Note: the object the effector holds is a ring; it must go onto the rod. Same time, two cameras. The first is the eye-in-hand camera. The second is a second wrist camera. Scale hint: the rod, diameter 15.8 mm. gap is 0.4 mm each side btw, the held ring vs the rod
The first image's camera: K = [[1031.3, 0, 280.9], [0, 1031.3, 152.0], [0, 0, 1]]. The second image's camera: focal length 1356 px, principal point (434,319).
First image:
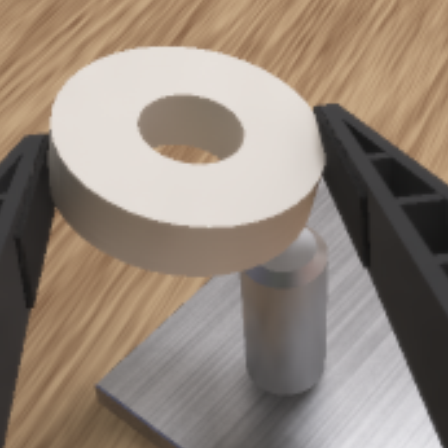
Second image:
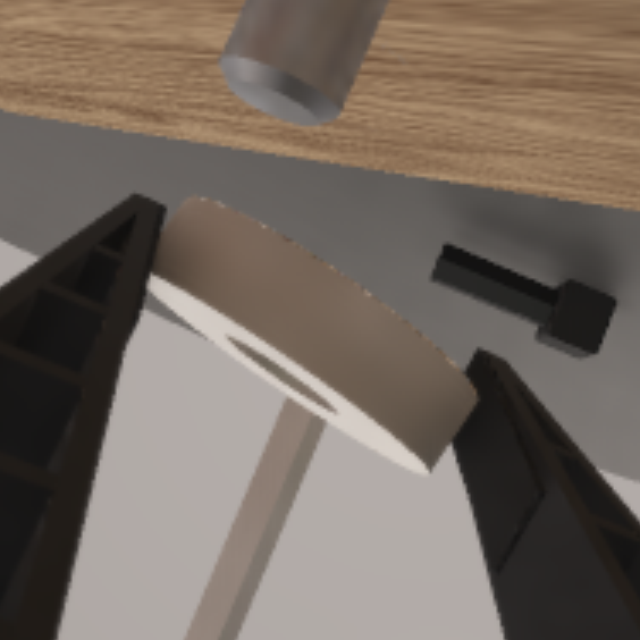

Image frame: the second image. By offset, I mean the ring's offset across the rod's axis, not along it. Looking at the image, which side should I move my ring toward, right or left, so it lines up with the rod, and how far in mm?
Left, 16 mm
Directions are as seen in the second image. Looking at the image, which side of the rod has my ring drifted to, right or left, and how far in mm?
Right, 16 mm
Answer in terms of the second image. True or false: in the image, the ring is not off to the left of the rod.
True
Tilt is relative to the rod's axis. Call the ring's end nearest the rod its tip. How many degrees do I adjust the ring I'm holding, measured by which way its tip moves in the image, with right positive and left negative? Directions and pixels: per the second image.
-12°
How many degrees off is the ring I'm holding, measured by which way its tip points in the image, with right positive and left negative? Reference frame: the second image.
12°
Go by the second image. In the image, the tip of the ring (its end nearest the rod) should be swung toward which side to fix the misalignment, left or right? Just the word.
left
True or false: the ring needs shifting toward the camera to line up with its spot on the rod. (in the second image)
True
